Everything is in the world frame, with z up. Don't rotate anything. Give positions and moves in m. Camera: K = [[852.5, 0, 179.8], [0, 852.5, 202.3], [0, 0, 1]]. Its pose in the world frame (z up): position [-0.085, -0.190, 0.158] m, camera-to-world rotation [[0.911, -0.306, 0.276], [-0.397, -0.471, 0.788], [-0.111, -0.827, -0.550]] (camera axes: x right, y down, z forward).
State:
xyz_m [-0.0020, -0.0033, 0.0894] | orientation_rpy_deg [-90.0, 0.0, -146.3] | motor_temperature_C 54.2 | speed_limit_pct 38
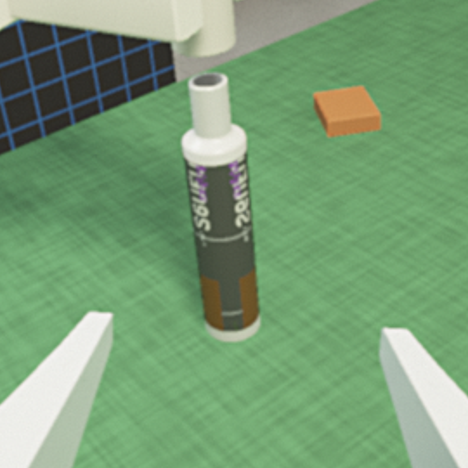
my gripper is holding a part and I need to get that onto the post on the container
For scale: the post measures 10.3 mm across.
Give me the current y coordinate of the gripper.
-0.0033 m

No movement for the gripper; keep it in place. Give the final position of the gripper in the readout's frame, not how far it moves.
[-0.0020, -0.0033, 0.0894]
